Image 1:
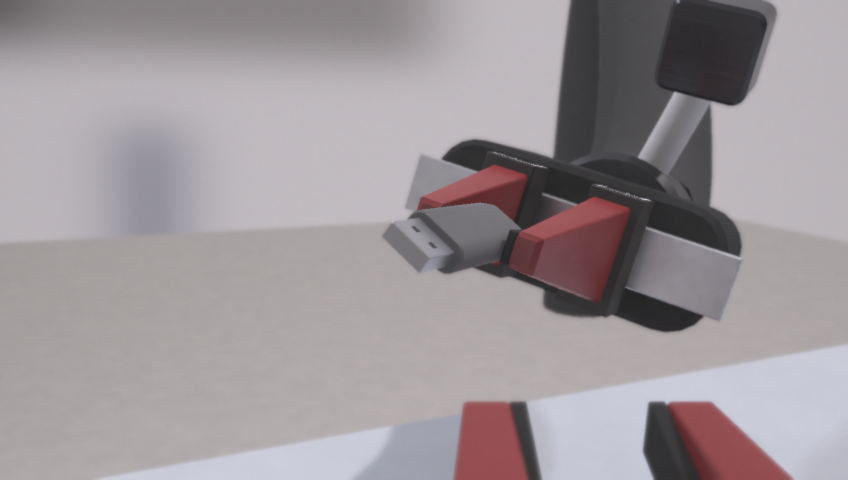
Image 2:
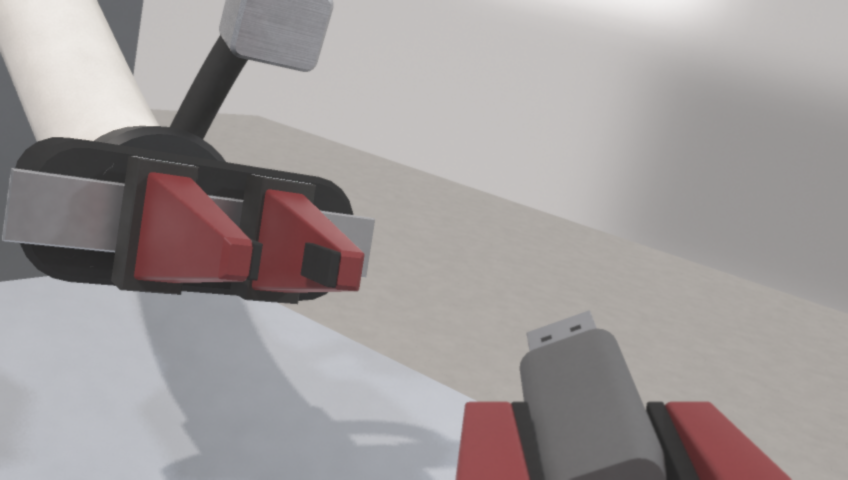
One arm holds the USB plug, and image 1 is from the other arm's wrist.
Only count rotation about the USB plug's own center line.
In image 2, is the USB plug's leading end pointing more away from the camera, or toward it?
away

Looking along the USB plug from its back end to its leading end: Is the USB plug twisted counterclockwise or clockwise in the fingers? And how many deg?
22° counterclockwise

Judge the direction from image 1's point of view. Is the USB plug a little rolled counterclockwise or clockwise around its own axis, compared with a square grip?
clockwise

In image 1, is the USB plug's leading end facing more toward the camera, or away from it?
toward
